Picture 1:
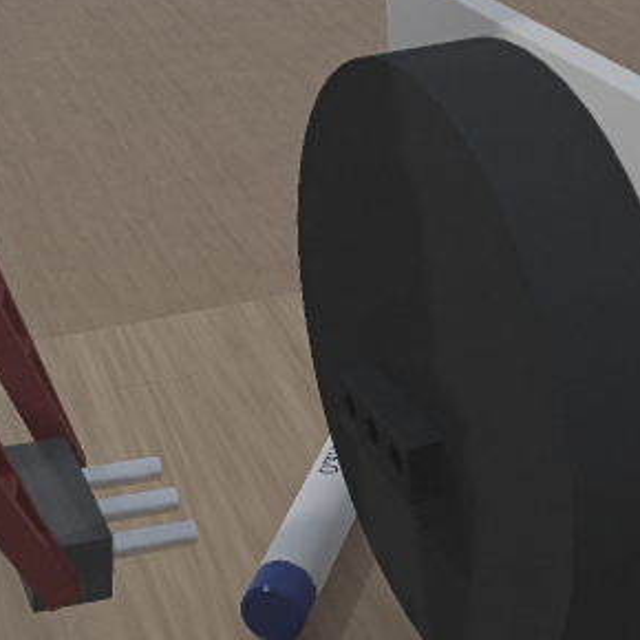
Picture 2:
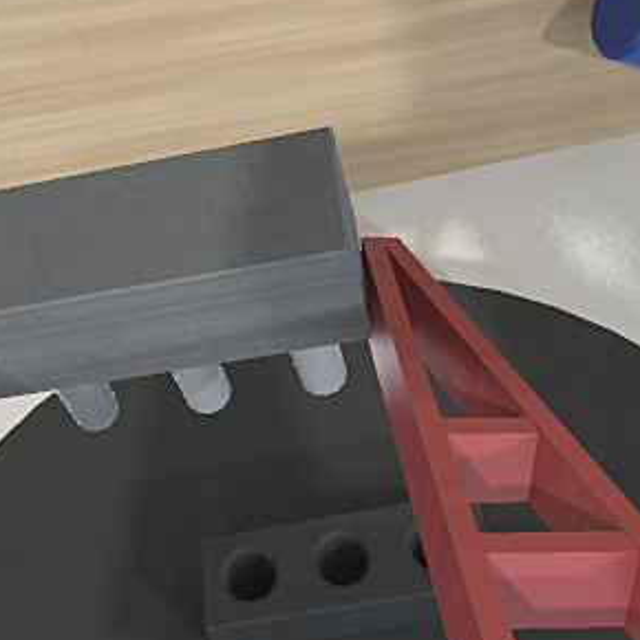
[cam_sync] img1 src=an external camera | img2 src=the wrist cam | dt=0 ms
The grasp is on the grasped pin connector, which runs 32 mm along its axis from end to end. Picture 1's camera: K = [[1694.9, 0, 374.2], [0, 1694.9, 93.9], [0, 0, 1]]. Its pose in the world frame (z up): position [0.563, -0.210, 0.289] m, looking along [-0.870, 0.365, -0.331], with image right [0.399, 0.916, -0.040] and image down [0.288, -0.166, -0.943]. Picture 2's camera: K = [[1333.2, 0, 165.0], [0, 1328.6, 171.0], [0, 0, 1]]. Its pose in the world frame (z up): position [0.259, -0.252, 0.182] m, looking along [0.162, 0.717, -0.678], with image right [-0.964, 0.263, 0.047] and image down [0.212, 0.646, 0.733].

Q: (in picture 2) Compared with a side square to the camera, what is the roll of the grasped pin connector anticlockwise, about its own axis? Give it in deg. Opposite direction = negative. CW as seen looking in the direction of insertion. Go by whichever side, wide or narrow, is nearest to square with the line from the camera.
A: -20
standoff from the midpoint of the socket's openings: 44.6 mm
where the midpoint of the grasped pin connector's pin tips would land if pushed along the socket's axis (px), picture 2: (292, 576)
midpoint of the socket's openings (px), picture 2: (341, 558)
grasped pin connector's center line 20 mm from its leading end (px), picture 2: (159, 296)
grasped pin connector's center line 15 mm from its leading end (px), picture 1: (100, 512)
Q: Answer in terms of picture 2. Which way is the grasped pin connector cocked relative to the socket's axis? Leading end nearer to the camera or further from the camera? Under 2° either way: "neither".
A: further
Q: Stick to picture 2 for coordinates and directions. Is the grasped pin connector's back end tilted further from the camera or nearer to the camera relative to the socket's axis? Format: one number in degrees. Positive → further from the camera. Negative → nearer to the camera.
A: -6
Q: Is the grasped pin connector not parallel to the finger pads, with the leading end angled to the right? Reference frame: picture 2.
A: yes
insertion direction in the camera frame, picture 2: [0.26, 0.65, 0.72]
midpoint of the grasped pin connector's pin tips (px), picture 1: (175, 499)
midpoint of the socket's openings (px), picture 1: (371, 435)
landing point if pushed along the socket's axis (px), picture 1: (384, 444)
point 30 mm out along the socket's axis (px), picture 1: (235, 470)
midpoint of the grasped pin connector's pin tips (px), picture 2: (208, 392)
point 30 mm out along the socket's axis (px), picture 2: (296, 441)
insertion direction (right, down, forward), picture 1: [0.92, -0.17, 0.36]
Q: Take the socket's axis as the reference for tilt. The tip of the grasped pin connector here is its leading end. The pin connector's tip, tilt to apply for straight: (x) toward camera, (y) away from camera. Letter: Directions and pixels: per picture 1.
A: x
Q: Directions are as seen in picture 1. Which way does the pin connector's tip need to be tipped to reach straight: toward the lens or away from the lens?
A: Toward the lens, by 3°.
